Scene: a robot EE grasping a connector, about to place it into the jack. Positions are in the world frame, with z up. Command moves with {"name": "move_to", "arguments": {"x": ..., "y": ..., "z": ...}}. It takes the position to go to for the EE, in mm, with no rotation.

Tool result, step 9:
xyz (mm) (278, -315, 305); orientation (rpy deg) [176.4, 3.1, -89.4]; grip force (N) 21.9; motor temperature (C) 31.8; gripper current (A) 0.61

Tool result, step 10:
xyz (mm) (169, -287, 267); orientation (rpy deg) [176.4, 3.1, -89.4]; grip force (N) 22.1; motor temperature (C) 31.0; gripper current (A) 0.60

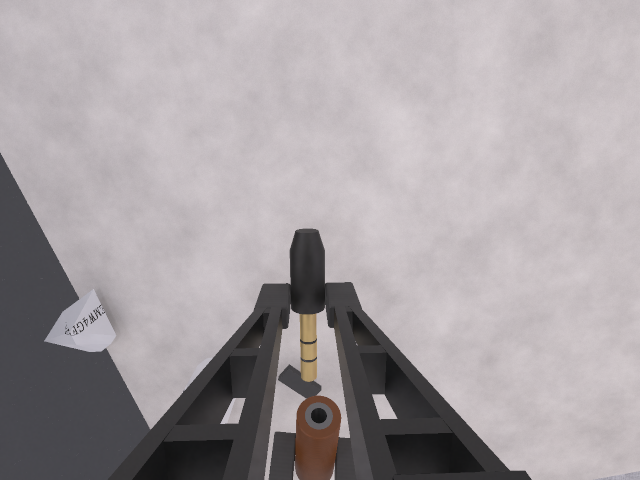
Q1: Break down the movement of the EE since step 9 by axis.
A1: (-109, 28, -38)
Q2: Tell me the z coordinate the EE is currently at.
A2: 267 mm
